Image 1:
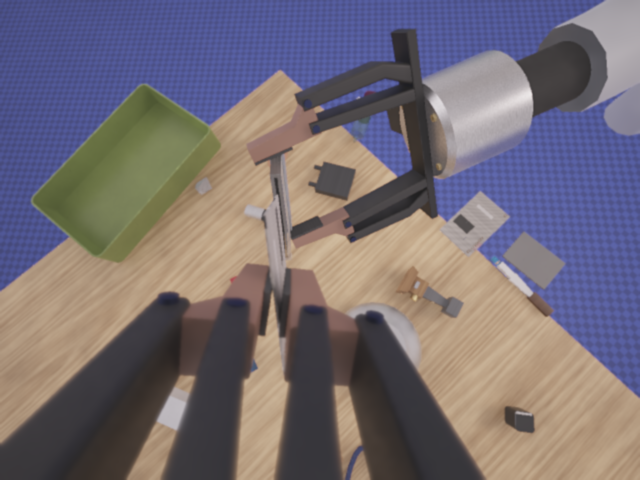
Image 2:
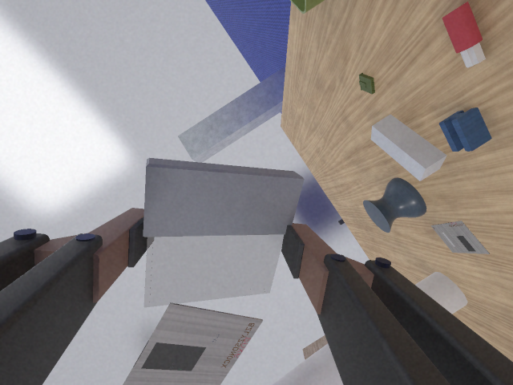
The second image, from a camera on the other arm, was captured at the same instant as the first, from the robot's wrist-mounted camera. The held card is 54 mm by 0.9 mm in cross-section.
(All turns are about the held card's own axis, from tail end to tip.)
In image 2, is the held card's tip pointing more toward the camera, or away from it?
toward
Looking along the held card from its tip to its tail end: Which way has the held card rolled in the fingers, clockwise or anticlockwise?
clockwise
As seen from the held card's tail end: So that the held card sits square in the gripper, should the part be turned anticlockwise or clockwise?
clockwise
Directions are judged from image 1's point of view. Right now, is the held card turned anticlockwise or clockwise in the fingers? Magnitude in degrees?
anticlockwise, 13 deg
